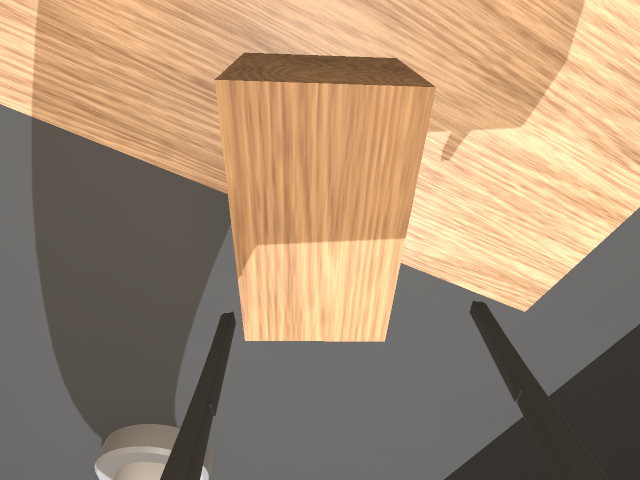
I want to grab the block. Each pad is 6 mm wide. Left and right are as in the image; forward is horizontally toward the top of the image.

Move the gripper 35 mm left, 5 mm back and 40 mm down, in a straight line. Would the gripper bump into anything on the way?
Yes
